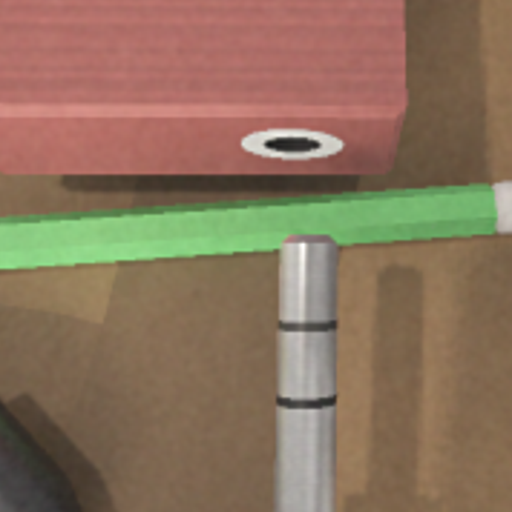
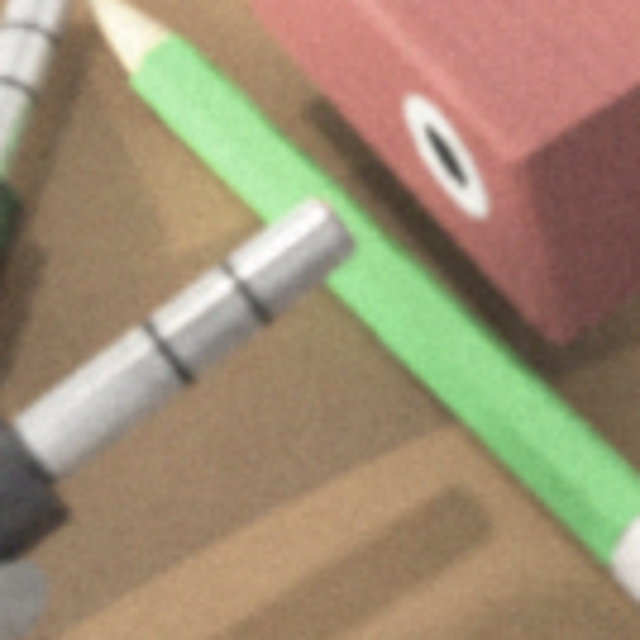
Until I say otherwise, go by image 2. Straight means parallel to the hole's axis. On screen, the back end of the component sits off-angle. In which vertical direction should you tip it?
Up
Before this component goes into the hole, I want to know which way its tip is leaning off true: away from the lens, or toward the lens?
Toward the lens
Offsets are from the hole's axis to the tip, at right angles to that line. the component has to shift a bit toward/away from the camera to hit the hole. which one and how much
away, 4.0 mm
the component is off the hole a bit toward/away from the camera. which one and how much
toward, 4.0 mm
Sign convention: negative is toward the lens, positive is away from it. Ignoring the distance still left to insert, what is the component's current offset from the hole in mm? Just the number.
-4.0
